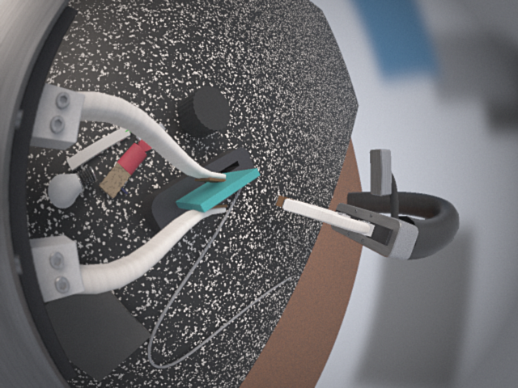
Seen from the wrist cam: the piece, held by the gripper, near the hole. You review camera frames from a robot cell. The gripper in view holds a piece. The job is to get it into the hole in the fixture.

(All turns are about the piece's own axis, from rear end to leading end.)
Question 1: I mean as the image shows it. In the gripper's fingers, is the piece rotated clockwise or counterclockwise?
Counterclockwise

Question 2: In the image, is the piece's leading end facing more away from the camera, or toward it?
Away

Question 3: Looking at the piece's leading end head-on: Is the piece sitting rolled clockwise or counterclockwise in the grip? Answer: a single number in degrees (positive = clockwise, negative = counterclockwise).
29

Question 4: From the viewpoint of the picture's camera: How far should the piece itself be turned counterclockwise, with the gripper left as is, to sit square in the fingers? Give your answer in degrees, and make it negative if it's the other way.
-29
